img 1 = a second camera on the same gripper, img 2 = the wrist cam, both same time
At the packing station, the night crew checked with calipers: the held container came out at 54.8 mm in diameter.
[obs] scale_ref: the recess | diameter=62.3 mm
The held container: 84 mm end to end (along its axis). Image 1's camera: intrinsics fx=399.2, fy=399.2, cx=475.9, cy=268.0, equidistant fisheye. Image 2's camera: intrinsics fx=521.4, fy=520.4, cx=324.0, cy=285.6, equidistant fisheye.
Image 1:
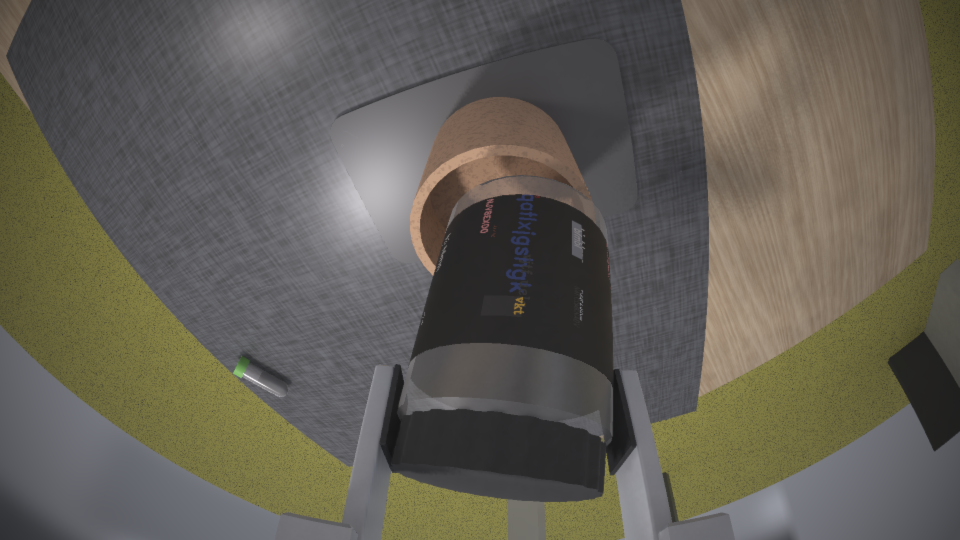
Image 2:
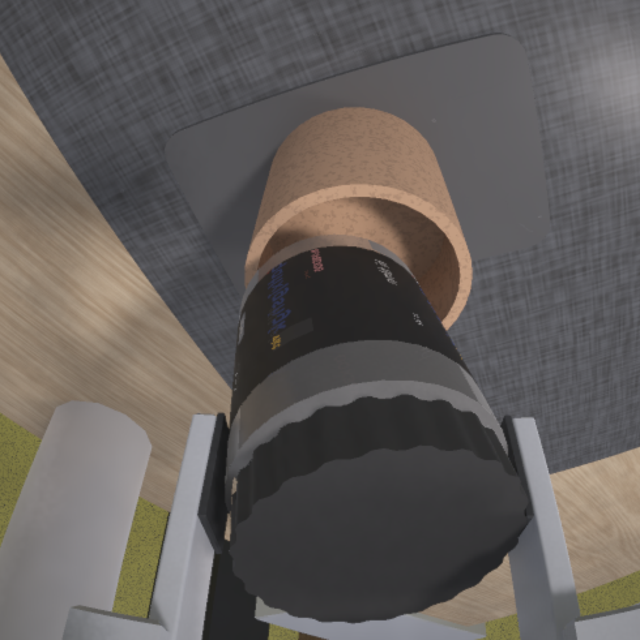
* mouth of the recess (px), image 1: [503, 233]
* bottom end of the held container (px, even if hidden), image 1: [527, 233]
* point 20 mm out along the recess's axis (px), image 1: [504, 266]
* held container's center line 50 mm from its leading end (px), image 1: [512, 366]
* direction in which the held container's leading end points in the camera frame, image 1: [0.16, -0.78, 0.61]
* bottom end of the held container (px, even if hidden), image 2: [331, 318]
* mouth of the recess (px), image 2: [358, 286]
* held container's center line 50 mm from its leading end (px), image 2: [356, 429]
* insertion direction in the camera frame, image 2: [0.03, -0.62, 0.78]
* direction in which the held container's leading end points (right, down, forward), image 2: [-0.10, -0.43, 0.90]
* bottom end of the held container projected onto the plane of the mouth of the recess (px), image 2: [332, 300]
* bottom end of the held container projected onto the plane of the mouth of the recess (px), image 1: [526, 221]
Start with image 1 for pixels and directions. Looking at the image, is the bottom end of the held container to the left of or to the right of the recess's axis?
right
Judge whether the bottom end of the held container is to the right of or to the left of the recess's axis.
right
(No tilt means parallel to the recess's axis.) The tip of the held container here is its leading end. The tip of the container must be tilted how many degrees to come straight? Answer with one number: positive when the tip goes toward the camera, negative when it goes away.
-12°
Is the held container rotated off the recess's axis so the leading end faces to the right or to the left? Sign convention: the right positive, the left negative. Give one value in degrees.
9
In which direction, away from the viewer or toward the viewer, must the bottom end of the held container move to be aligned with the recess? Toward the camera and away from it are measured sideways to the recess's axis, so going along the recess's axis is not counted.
away
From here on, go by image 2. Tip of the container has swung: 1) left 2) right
1
